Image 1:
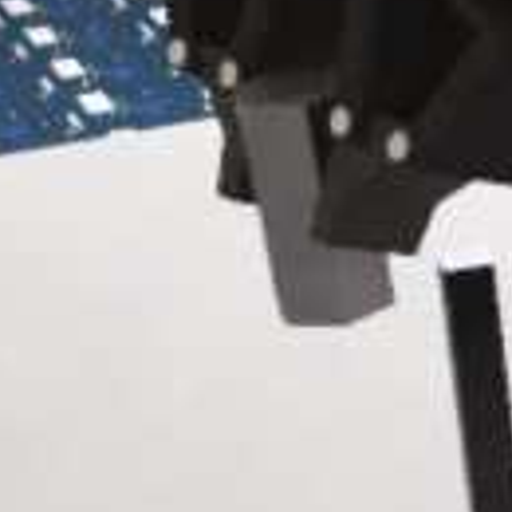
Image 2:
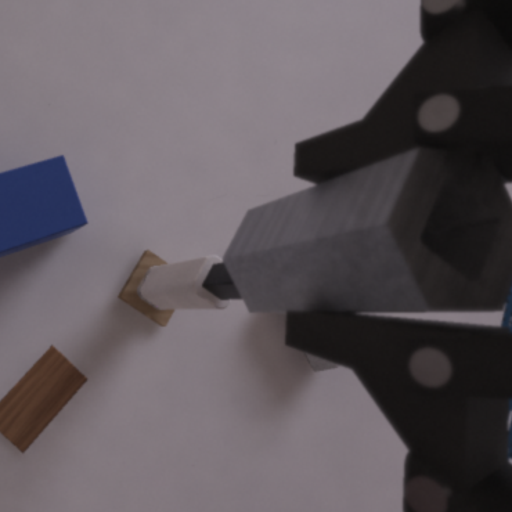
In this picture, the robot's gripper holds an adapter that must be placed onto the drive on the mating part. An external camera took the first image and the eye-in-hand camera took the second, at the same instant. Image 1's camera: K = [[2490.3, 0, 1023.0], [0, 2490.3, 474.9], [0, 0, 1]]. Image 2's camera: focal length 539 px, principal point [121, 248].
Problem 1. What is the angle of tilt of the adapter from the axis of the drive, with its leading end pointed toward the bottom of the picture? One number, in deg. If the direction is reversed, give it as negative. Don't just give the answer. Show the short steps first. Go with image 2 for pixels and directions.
Leading end at [273, 262]
30 mm back along its center line: [394, 241]
If it were straight, that would be at [399, 244]
The difference has a component of 3.4 px toward the top of the picture
At about 7.15 px/mm, that's 3.4 / 7.15 = 0.5 mm
Its back end leans asin(0.5 / 30) = 1° that way, so its leading end points toward the bottom of the picture
So: 1

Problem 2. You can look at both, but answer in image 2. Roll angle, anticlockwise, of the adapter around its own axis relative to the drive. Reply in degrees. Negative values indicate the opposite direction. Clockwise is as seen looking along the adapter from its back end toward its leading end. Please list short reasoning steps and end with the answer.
Across its leading end, its midline runs from [250, 309] to [296, 217]
Matched to the drive, that would run from [249, 308] to [296, 217]
So it's rolled about 1° anticlockwise
So: 1

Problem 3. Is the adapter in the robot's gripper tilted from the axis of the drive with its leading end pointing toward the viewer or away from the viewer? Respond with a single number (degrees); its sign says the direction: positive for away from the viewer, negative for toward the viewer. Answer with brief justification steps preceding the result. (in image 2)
If it were straight, the adapter would be seen about 35° from end-on
It's seen about 33° from end-on
Its back end leans 35 - 33 = 2° toward the viewer, so its leading end points away from the viewer
So: 2

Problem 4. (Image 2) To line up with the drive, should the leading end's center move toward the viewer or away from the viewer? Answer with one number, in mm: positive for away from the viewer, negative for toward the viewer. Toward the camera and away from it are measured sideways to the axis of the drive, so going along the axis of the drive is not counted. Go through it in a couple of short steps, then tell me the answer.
Image 2: leading end at [273, 262], drive at [391, 264]
Image 1: leading end at [336, 304], drive at [464, 257]
Let g be the gap along the axis, d the offset away from image 2's camera, and s the offset downward in image 2
s ≈ -3.3 mm
In image 2 it looks -20.2 mm out along the axis: 0.72 g + 0.7 d + 0.01 s = -20.2
In image 1 it looks -23.2 mm across the axis (right is positive): 0.69 d + 0.73 s = -23.2
Solving: g = 1.3 mm, d = -30.1 mm
So: 30.1
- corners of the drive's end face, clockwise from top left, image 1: [434, 252], [485, 245], [495, 262], [443, 270]
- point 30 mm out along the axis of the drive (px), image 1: [445, 104]
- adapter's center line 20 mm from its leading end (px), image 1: [316, 199]
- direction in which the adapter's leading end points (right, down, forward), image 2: [-0.29, 0.12, 0.95]
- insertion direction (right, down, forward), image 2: [-0.32, 0.11, 0.94]
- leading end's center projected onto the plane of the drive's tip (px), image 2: [268, 262]
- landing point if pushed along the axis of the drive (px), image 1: [337, 312]

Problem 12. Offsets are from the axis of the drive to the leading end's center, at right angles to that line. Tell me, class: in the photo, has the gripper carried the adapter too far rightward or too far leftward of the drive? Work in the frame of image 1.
It has carried it too far leftward.

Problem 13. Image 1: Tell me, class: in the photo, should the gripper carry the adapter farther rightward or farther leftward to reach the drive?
It should carry it farther rightward.
